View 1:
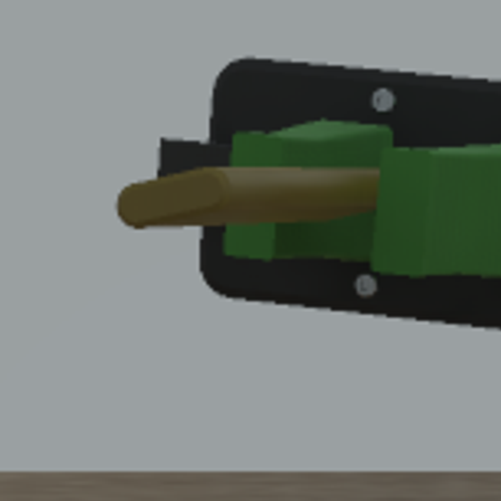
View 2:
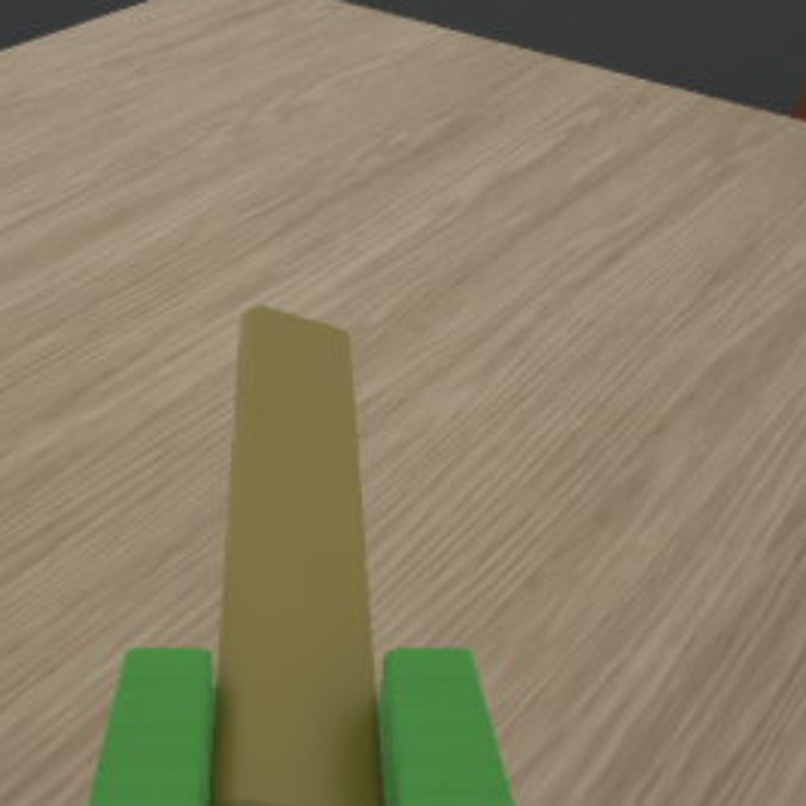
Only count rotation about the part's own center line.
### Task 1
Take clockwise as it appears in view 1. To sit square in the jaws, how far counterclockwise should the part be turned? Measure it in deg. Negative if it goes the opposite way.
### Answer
-17.3
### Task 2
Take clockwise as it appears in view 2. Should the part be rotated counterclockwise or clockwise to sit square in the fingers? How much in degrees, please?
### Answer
counterclockwise, 17.3 deg
